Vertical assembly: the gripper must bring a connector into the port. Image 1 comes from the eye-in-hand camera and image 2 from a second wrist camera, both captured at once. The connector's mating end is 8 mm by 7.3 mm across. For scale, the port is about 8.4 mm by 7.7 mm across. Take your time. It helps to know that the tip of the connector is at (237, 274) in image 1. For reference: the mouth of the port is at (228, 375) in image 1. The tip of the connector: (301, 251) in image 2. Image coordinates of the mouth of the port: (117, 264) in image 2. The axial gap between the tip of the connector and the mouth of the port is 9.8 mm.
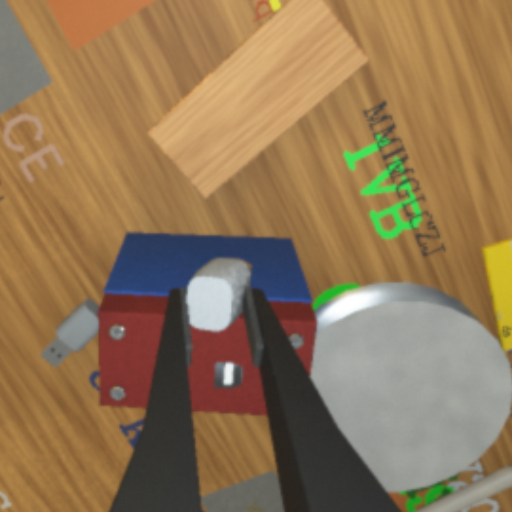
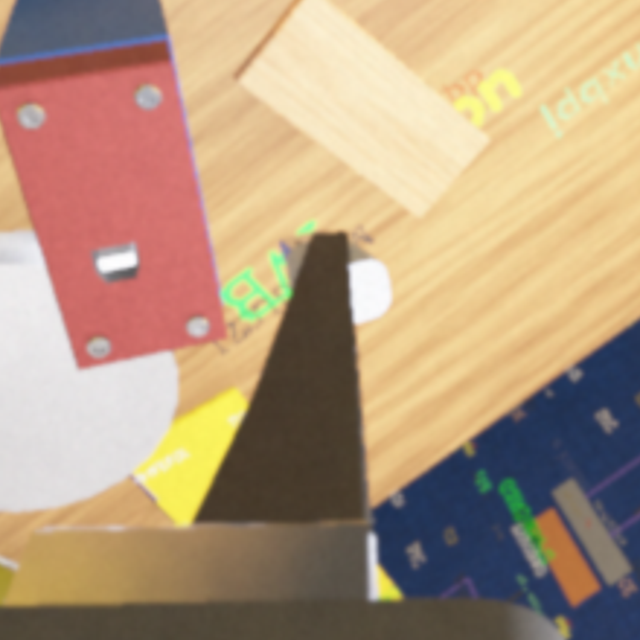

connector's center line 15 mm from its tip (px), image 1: (224, 288)
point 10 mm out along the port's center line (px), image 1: (229, 393)
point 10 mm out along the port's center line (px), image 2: (118, 290)
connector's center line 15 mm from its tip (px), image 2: (326, 271)
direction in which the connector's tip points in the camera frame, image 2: [-0.36, -0.23, 0.90]
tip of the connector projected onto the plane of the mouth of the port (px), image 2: (292, 228)
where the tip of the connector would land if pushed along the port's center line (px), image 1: (235, 261)

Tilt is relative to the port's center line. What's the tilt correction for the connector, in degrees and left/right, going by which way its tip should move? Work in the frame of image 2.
8° right

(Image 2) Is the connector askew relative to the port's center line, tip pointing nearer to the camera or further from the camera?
further
